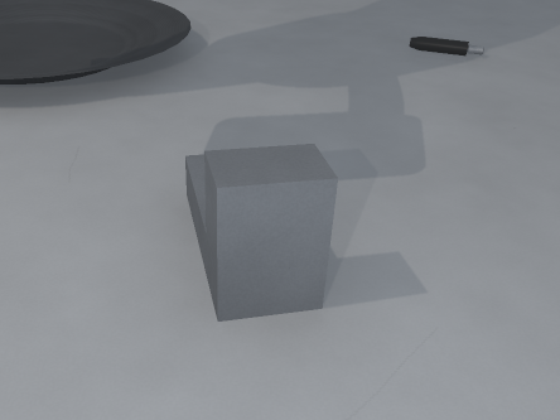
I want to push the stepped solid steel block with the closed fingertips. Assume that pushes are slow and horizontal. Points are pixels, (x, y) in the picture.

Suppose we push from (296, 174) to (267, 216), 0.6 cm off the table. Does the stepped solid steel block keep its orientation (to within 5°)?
No
